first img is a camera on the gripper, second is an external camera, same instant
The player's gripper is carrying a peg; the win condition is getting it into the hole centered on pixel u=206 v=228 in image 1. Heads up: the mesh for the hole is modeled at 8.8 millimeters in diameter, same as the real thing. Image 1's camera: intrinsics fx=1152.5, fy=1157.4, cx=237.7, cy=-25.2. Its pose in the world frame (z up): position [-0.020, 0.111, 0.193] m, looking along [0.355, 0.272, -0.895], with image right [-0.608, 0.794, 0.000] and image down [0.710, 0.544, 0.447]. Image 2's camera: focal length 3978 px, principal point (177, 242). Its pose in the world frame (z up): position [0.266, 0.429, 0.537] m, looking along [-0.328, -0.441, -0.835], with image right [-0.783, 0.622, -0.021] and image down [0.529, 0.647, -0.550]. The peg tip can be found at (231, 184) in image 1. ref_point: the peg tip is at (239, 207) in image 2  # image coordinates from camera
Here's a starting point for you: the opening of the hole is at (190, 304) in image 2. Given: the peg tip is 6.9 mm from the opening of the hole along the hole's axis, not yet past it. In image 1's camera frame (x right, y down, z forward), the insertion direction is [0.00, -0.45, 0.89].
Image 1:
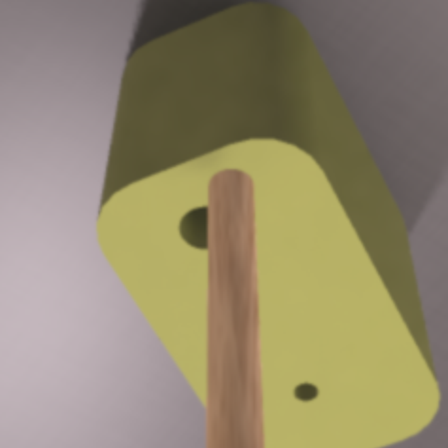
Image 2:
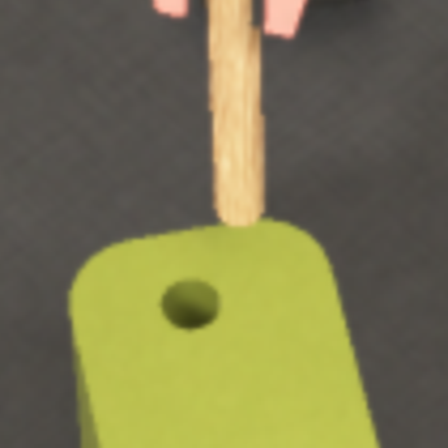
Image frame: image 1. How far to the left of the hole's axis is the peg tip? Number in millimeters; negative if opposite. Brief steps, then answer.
Tip at (231, 184), hole at (206, 228)
Gap along the axis ≈ 6.9 mm
Pushed straight in, it lands at (231, 157)
Its miss has a component of 23.5 px to the right
Scale that way ≈ 6.32 px/mm
Offset = 23.5 / 6.32 = 3.7 mm
So: -3.7
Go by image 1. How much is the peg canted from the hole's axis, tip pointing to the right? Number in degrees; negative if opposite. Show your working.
Tip at (231, 184)
30 mm back along its center line: (233, 344)
If it were straight, that would be at (229, 328)
The difference has a component of 4.4 px to the right
At about 7.84 px/mm, that's 4.4 / 7.84 = 0.6 mm
Its back end leans asin(0.6 / 30) = 1° that way, so its tip points to the left
So: -1
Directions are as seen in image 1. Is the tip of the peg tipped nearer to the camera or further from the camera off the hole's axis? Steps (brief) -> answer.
Tip at (231, 184)
30 mm back along its center line: (233, 344)
If it were straight, that would be at (229, 328)
The difference has a component of 16.7 px further from the camera
At about 5.95 px/mm, that's 16.7 / 5.95 = 2.8 mm
Its back end leans asin(2.8 / 30) = 5° that way, so its tip points nearer to the camera
So: nearer
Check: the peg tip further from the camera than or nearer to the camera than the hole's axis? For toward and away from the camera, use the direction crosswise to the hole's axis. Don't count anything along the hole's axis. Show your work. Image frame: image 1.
Image 1: tip at (231, 184), hole at (206, 228)
Image 2: tip at (239, 207), hole at (190, 304)
Let g be the gap along the axis, d the offset away from image 1's camera, and s the offset to the right in image 1
s ≈ 3.7 mm
In image 1 it looks -6.5 mm out along the axis: 0.63 g + 0.78 d - 0.01 s = -6.5
In image 2 it looks 14.0 mm out along the axis: 0.54 g - 0.81 d - 0.25 s = 14.0
Solving: g = 6.9 mm, d = -13.8 mm
So: nearer
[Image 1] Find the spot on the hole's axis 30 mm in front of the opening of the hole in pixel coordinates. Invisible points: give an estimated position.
(200, 368)
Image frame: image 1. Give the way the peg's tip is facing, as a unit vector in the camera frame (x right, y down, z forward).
[-0.02, -0.53, 0.85]
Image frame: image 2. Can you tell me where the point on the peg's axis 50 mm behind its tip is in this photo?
(234, 32)
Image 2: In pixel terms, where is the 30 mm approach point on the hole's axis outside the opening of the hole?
(186, 189)
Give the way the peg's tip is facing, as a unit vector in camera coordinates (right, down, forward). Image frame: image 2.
[0.03, 0.47, 0.88]
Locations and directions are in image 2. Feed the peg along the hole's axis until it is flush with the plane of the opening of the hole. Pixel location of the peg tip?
(240, 233)
